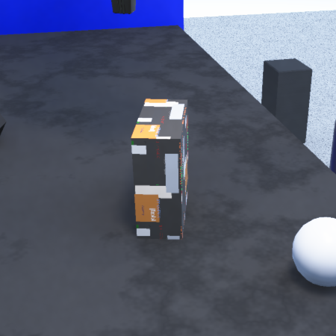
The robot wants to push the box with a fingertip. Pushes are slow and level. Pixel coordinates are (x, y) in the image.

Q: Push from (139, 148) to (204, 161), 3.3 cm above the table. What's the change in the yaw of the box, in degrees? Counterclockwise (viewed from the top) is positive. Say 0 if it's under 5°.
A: -45
